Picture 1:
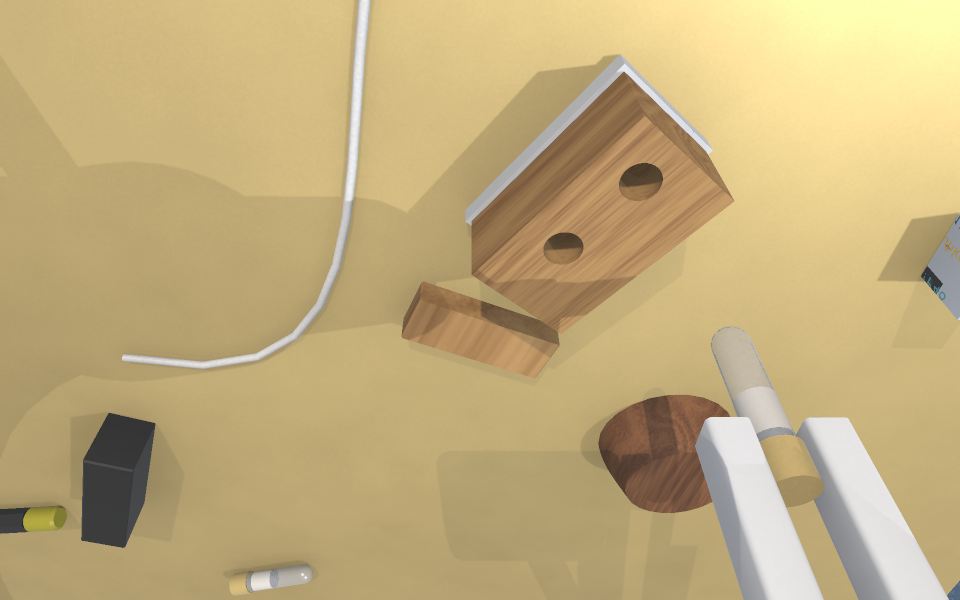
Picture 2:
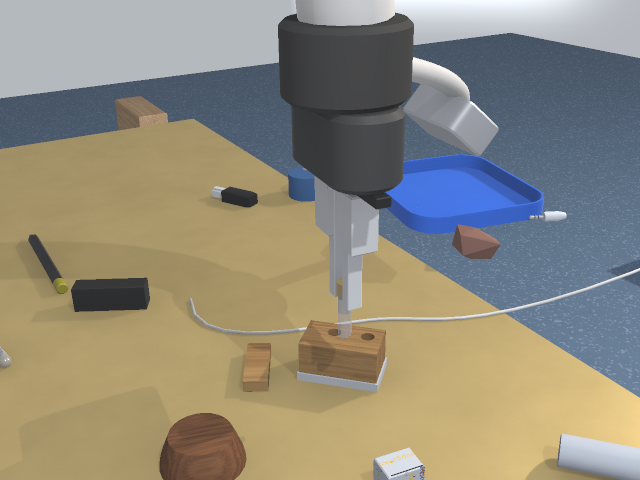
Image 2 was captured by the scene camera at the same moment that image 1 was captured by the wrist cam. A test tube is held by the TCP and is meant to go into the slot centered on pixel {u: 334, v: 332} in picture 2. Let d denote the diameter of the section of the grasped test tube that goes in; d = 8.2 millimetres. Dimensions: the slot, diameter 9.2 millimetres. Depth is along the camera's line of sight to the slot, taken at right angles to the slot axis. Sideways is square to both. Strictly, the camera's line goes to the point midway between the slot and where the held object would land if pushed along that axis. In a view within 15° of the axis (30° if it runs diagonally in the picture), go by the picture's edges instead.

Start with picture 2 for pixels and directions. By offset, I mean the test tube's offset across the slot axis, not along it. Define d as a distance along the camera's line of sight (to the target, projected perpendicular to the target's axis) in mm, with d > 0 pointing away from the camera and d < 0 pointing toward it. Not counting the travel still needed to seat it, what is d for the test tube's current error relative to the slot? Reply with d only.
-35.1
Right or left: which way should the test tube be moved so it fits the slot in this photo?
left
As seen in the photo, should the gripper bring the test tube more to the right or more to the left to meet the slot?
It should bring it more to the left.
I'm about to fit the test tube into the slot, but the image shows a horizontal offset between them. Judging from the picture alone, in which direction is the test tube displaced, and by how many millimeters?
Right, 6.7 mm.
